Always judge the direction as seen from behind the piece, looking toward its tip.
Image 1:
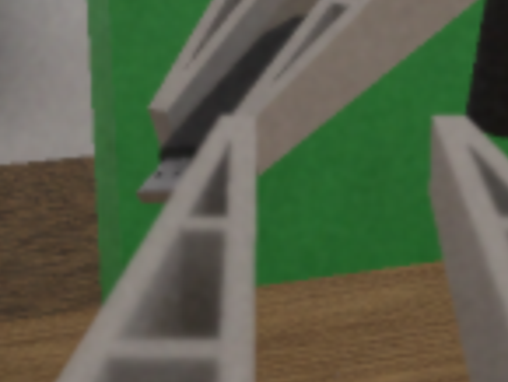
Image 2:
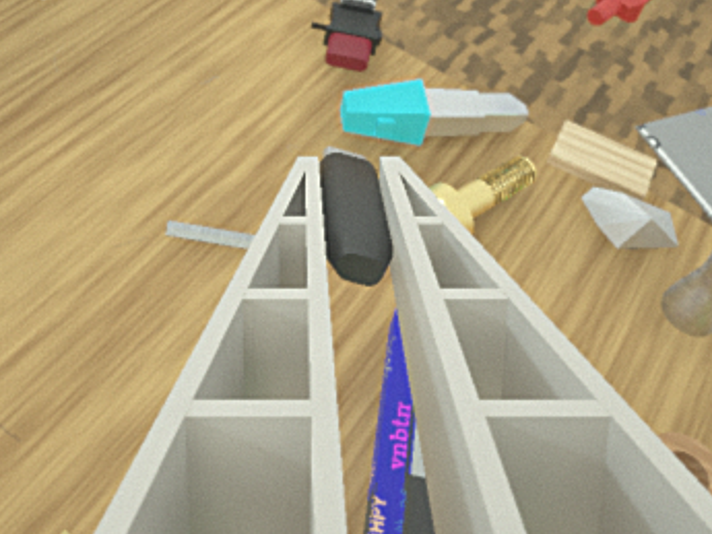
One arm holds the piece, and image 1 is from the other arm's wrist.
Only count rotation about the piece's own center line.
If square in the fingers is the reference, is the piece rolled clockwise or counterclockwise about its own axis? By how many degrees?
Clockwise, 17°

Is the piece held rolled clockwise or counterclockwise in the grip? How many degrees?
Clockwise, 17°

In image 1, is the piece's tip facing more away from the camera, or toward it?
Toward
